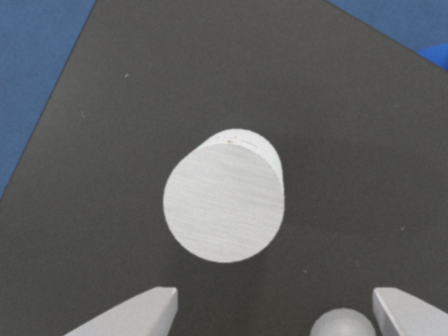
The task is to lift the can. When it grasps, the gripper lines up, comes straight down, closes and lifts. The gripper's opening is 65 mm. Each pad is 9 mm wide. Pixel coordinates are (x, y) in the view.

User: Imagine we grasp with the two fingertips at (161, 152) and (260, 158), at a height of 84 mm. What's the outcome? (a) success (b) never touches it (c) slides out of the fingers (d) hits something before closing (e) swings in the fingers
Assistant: d
